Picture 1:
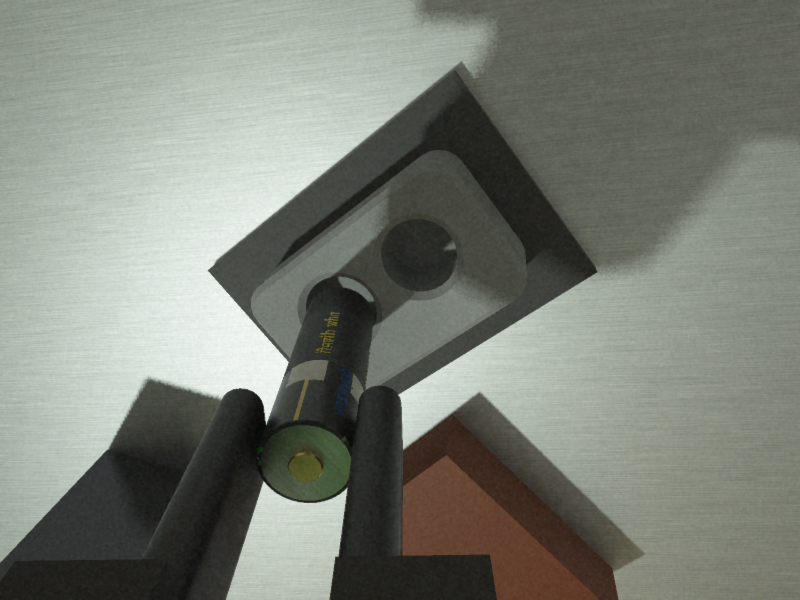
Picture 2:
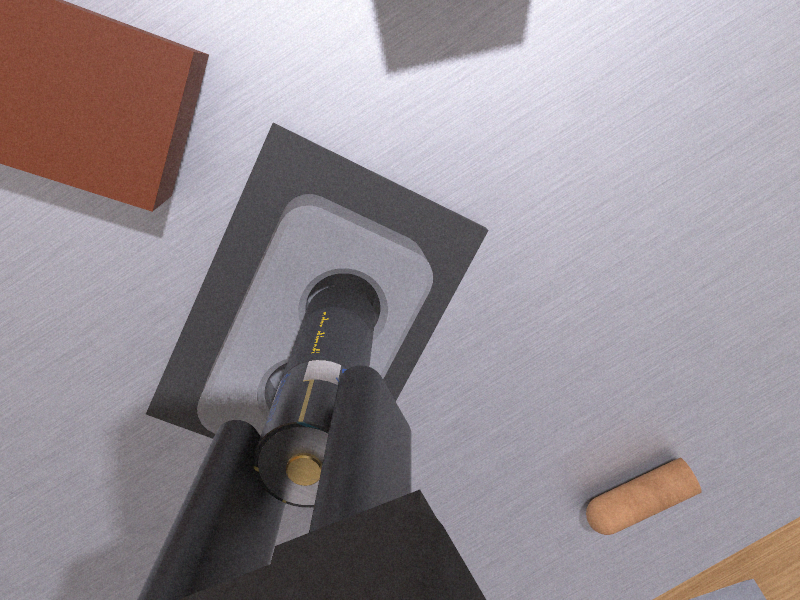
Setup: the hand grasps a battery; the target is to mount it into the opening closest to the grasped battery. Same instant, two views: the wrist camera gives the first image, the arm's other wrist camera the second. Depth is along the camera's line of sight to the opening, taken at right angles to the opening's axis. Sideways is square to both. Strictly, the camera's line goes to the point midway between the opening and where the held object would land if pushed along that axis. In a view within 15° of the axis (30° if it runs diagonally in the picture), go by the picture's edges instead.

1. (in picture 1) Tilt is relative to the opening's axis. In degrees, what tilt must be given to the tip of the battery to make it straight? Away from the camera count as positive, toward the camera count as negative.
-4.2°

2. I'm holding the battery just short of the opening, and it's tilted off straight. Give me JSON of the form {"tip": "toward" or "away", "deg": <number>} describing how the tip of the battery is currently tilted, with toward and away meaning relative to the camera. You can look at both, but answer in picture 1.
{"tip": "away", "deg": 4.2}

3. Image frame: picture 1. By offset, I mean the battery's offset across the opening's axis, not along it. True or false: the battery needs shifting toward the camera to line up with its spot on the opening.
False

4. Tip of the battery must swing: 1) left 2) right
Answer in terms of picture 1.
2

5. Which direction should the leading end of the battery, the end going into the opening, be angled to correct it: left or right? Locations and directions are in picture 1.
right

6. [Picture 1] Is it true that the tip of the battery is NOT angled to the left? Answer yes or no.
no

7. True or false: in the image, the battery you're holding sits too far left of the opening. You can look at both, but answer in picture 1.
False

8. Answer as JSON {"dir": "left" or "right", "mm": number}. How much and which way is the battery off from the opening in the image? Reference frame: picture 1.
{"dir": "right", "mm": 0.8}
